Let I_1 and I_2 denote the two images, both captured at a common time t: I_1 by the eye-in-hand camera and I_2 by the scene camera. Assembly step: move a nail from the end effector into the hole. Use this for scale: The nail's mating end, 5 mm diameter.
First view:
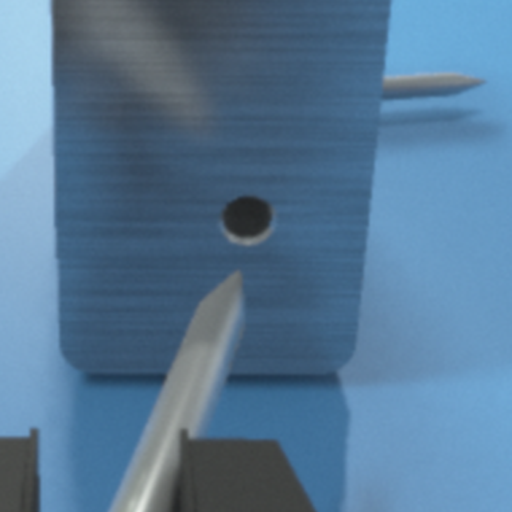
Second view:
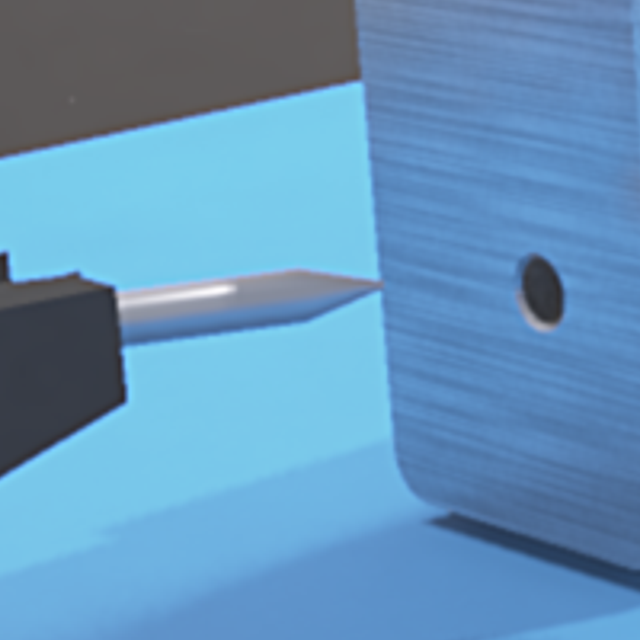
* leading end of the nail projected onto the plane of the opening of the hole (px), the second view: [512, 247]
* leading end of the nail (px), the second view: [382, 284]
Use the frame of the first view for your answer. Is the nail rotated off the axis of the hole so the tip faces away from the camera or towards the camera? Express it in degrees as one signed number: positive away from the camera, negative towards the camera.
7
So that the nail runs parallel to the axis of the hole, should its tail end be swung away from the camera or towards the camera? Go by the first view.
away
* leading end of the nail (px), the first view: [238, 273]
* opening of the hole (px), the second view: [539, 292]
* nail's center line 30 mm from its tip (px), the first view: [149, 500]
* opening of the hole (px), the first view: [247, 220]
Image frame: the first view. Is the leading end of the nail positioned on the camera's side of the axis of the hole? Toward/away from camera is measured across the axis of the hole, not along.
yes
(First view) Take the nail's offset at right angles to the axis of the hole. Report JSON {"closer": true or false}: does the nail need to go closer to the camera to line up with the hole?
{"closer": false}
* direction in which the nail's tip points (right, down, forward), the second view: [0.98, -0.15, 0.14]
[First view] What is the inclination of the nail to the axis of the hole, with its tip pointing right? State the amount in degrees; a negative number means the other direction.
20
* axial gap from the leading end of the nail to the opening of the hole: 14.7 mm
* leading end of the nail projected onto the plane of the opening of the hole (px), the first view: [222, 194]
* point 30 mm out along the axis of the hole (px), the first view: [294, 417]
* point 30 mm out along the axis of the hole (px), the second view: [268, 373]
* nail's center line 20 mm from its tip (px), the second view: [162, 314]
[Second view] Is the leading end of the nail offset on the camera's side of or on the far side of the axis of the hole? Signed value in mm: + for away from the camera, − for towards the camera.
2.0
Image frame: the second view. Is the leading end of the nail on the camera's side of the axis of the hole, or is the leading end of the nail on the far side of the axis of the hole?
far side
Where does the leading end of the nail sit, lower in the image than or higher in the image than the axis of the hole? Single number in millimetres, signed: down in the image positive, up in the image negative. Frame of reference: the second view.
-4.6
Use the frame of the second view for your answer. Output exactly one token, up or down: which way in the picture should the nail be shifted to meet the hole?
down
